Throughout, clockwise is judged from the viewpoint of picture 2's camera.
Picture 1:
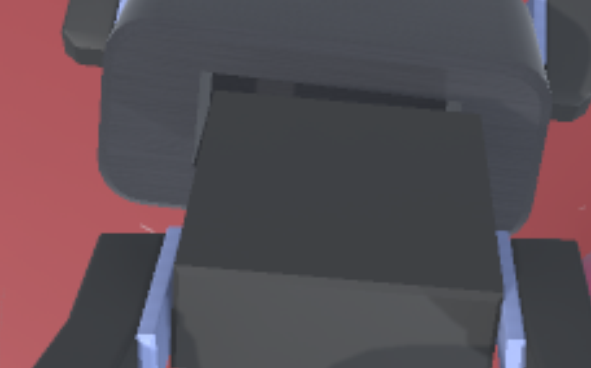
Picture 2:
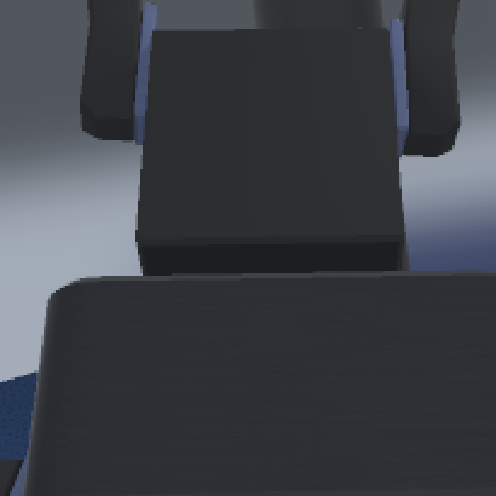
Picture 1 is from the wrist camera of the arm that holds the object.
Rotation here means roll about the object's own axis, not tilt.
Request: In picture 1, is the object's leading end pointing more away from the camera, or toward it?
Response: Away

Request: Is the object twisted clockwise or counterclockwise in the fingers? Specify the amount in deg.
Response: Counterclockwise, 5 deg
